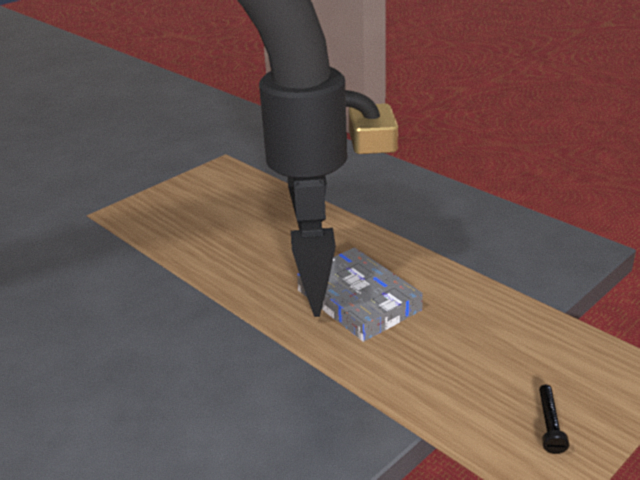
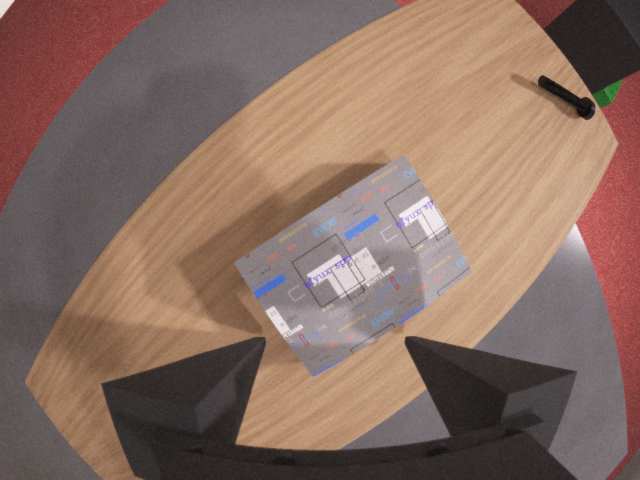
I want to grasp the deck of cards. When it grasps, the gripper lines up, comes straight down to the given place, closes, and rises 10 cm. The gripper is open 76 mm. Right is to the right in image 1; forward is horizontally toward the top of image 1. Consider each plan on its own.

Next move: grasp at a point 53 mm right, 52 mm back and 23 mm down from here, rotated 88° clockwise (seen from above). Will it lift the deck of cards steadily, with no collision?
No

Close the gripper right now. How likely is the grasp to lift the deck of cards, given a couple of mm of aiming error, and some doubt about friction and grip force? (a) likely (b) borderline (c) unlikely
c
